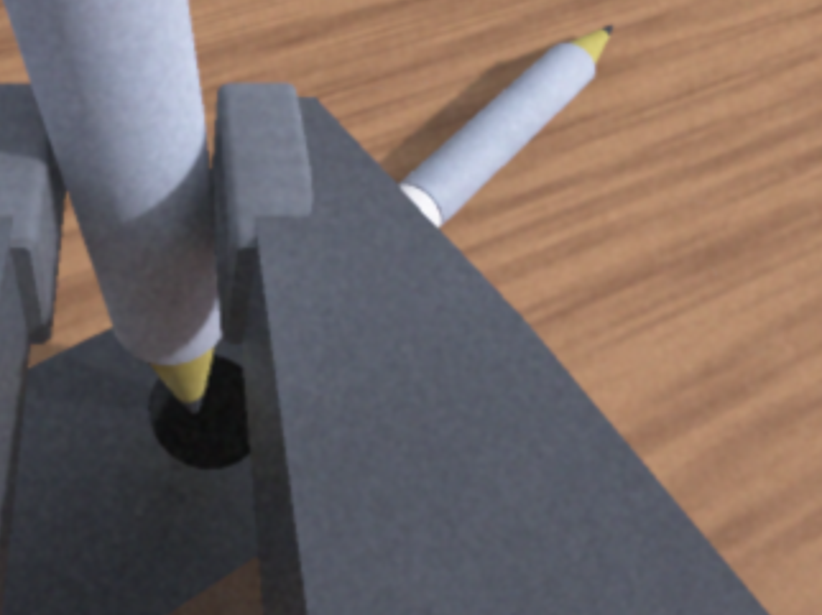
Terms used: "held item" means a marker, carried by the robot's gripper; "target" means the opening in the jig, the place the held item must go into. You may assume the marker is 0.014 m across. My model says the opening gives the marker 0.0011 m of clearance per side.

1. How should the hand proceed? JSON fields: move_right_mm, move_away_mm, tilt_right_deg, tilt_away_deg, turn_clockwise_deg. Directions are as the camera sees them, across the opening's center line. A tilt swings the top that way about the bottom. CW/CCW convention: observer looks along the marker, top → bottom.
{"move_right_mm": 1.8, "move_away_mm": 0.3, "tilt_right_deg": 8, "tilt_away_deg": 1, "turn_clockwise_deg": 0}

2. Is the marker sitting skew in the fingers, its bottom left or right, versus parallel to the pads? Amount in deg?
right, 8°

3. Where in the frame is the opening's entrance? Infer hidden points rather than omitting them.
(207, 408)

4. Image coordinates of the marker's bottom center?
(193, 408)

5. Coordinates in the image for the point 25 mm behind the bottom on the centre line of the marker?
(171, 313)

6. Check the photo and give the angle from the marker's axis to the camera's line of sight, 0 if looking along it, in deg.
25°

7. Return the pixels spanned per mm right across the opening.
7.3

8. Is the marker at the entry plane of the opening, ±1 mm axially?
yes

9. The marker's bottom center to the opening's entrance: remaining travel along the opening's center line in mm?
0.2 mm

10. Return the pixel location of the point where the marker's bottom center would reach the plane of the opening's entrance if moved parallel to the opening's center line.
(193, 409)

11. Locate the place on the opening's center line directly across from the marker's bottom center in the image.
(207, 407)

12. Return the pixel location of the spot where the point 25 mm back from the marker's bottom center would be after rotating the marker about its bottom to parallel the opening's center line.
(201, 311)
